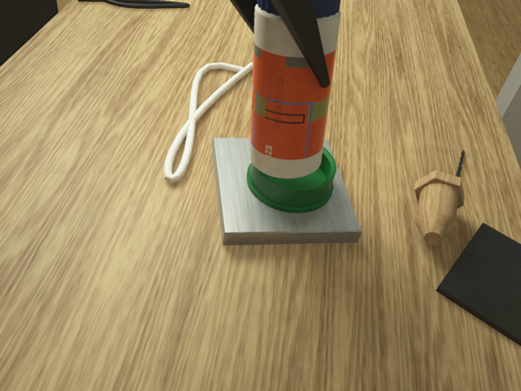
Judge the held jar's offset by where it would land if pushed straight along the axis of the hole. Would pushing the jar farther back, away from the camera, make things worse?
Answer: No
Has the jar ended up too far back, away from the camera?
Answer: No
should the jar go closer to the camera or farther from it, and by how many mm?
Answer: farther from the camera, 7 mm
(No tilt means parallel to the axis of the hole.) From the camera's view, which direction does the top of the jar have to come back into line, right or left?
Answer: Right
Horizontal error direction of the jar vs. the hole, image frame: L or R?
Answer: L
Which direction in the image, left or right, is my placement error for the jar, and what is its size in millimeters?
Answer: Left, 7 mm
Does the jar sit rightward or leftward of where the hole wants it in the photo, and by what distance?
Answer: Leftward, 7 mm
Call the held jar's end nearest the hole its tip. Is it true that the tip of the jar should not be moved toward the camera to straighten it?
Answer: Yes
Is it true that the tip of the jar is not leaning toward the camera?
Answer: No
